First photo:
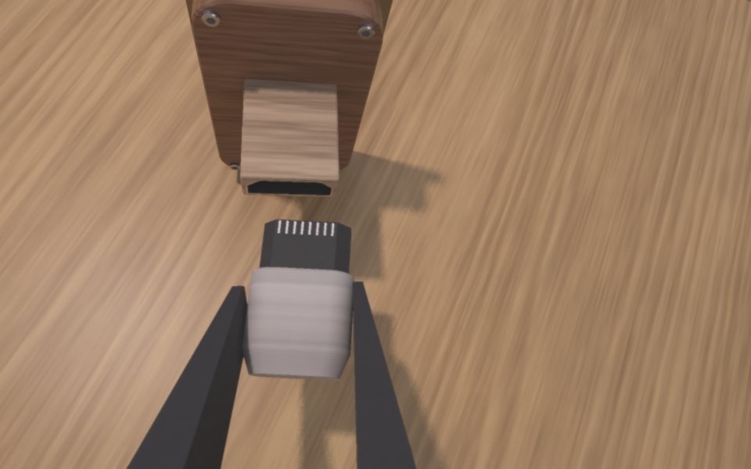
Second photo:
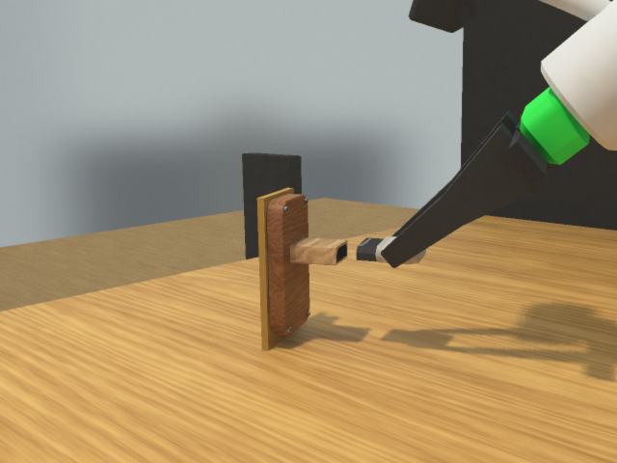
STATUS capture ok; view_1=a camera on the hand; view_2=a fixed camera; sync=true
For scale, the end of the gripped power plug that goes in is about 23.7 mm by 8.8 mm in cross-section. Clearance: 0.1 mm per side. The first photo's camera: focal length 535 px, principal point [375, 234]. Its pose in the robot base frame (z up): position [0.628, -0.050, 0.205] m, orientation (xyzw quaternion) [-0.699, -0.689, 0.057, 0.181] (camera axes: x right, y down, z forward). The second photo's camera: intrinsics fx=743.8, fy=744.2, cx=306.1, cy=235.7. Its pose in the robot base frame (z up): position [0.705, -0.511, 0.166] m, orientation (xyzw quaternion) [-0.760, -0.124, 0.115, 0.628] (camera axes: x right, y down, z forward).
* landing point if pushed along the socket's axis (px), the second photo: [344, 246]
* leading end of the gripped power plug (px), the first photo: [308, 226]
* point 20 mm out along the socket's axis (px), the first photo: [289, 254]
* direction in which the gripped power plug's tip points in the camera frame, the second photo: [-0.91, -0.06, 0.42]
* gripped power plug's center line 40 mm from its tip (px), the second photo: [420, 251]
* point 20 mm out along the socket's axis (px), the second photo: [371, 254]
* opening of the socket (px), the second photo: [341, 252]
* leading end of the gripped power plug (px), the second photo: [362, 247]
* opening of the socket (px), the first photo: [290, 187]
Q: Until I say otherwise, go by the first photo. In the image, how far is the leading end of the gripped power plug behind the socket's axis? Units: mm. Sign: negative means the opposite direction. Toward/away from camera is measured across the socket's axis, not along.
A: -3
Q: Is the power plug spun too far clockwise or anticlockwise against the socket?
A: anticlockwise
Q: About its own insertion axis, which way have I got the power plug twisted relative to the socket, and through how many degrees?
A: Counterclockwise, through 8 degrees.
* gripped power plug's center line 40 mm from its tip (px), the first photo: [294, 375]
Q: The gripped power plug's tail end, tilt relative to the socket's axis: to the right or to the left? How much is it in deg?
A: left, 5°
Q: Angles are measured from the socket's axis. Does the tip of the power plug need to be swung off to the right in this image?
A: No.
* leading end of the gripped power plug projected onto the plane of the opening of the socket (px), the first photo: [308, 184]
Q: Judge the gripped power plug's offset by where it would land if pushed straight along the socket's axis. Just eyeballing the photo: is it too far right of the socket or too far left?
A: It's too far right.
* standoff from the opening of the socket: 13 mm
